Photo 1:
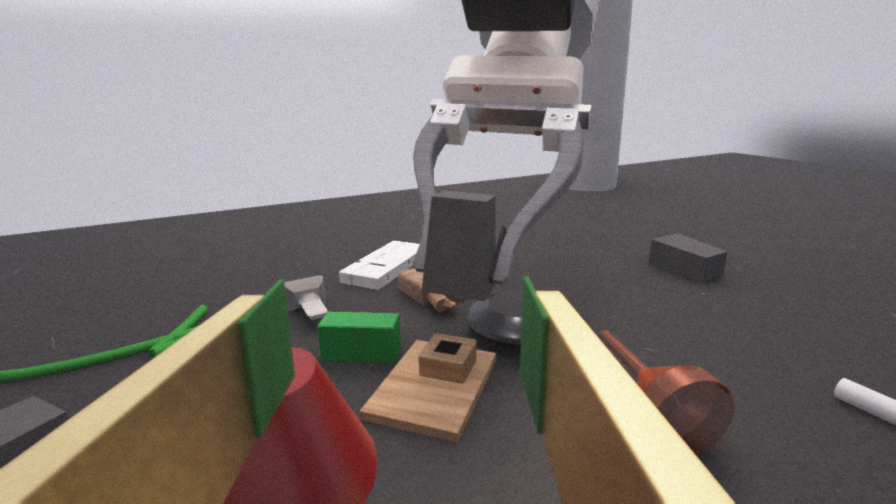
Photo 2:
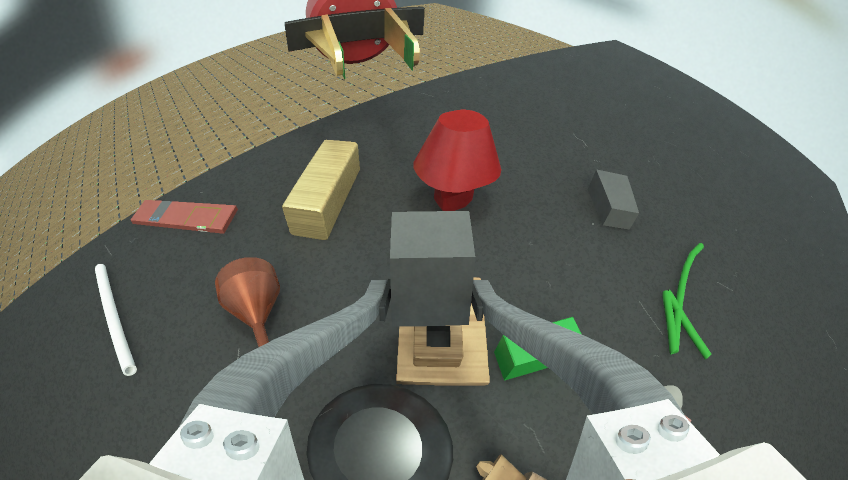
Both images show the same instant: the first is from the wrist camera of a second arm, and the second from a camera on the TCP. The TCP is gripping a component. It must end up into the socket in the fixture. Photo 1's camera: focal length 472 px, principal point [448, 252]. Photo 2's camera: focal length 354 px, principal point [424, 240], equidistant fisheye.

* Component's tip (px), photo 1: [458, 299]
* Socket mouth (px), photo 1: [448, 347]
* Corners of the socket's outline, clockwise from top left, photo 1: [441, 339], [462, 343], [455, 355], [433, 351]
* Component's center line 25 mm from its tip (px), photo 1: [461, 250]
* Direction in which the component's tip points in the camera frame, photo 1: [-0.04, 0.96, 0.29]
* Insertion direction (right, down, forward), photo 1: [0.02, 0.94, 0.34]
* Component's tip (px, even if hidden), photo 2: [429, 307]
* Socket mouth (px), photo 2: [438, 336]
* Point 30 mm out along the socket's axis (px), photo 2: [444, 304]
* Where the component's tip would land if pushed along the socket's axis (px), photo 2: [426, 336]
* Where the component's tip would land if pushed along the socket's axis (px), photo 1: [459, 349]
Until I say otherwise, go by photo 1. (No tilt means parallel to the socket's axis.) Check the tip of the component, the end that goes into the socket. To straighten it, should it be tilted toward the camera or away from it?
Away from it
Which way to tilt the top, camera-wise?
Toward the camera.
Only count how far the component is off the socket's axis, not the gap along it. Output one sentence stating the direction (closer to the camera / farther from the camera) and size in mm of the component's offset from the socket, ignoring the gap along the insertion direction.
The component is 1.9 mm closer to the camera.
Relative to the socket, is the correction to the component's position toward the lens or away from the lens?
Away from the lens
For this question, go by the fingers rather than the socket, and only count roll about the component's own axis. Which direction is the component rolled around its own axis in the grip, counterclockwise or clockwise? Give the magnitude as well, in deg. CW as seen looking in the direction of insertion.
1° counterclockwise
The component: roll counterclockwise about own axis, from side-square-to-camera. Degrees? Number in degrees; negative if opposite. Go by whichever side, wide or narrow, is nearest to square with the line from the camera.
-15
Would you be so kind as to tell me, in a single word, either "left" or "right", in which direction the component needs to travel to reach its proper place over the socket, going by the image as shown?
left
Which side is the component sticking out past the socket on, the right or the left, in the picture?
right
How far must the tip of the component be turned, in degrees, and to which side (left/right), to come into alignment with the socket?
4 degrees, right
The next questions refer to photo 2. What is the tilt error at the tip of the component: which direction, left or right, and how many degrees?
Right, 2°
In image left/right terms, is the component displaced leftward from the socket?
Yes
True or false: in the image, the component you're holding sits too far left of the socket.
True
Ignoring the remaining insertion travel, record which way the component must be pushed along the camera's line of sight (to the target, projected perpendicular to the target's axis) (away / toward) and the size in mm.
Away, 0.9 mm
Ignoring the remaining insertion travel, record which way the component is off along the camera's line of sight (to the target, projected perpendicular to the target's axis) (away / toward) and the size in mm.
Toward, 0.9 mm
